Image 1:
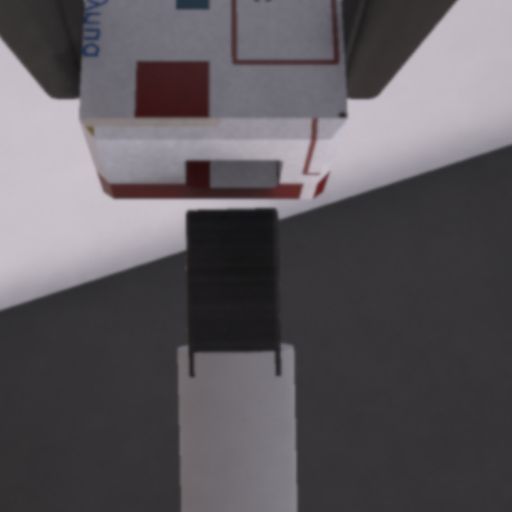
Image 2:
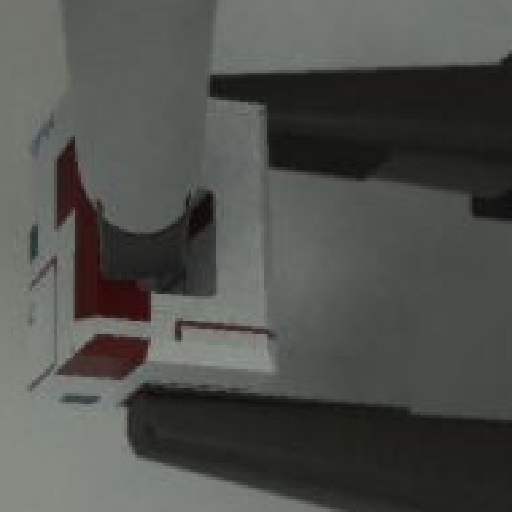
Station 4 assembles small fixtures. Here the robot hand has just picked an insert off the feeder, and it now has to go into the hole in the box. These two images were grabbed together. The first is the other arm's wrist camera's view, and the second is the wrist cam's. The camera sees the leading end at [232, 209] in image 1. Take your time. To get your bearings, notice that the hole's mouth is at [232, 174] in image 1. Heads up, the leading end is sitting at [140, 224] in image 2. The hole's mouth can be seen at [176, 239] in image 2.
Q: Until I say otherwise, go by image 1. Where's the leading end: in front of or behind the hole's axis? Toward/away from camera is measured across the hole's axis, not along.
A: behind
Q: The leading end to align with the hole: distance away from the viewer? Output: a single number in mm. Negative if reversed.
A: -4.7
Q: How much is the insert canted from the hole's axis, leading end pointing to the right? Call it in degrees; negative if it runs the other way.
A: -0.8
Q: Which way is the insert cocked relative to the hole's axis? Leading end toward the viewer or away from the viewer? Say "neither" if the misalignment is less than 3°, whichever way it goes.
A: toward
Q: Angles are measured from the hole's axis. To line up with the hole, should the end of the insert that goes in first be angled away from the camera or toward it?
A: away
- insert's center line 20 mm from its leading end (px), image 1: [235, 370]
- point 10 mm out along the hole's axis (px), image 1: [233, 253]
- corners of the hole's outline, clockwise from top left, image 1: [183, 159], [284, 159], [278, 187], [185, 187]
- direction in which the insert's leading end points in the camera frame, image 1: [-0.02, -1.00, -0.01]
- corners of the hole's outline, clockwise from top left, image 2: [135, 179], [214, 189], [217, 299], [136, 290]
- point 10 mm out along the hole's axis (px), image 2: [214, 201]
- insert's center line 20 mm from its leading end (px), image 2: [139, 140]
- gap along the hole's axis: 2.7 mm
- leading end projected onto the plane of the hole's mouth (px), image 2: [131, 234]
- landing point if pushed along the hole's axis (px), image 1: [232, 189]
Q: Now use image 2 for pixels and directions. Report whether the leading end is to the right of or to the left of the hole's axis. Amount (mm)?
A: left, 4.7 mm
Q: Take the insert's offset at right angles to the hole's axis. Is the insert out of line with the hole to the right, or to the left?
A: left
